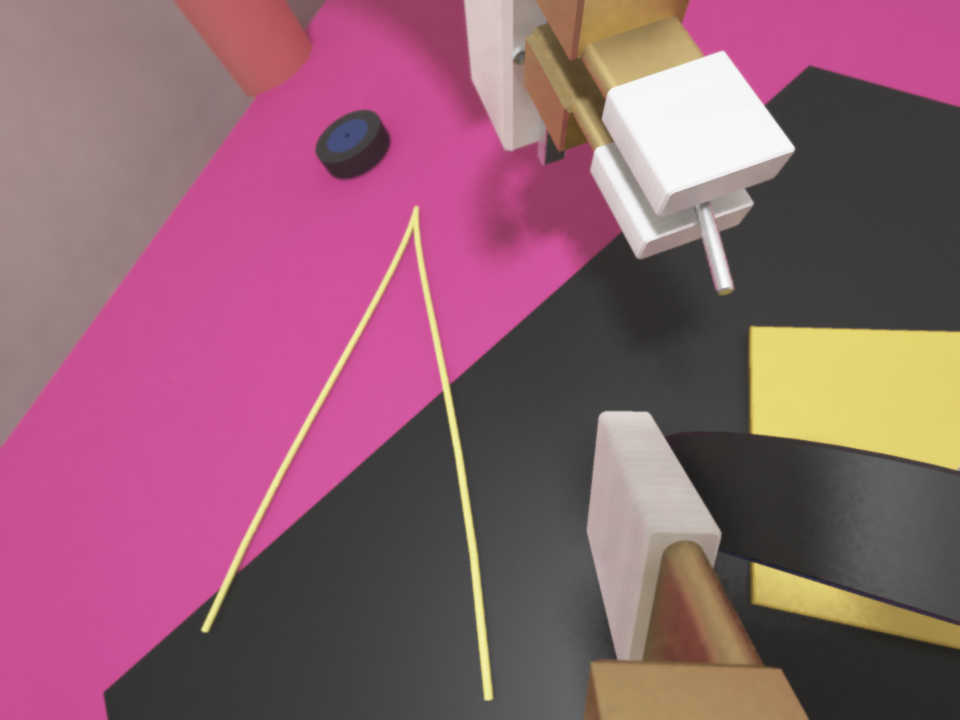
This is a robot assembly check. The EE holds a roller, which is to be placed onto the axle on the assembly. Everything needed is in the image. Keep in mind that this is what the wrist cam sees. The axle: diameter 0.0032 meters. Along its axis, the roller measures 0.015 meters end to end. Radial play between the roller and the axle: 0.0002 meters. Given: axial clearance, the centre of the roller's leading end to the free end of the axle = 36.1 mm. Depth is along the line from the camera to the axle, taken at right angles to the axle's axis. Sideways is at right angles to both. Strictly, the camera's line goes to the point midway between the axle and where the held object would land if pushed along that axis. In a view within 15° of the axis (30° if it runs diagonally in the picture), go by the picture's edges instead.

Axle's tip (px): [725, 292]
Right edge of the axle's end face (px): [734, 289]
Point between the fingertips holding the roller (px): [793, 479]
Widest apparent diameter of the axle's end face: 19 px
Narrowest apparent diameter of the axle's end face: 6 px
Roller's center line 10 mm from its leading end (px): [819, 545]
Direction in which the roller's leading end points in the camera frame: [0.29, -0.93, 0.23]
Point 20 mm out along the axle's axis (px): [752, 392]
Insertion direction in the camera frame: [-0.07, -0.94, 0.32]
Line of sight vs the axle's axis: 68.4°
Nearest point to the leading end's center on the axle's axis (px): [777, 485]
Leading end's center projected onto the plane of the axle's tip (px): [766, 275]
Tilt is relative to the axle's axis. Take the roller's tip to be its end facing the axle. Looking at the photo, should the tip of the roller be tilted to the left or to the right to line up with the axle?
To the left.
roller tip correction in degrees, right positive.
-20.1
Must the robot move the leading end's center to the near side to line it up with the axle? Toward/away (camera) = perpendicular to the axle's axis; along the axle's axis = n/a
No
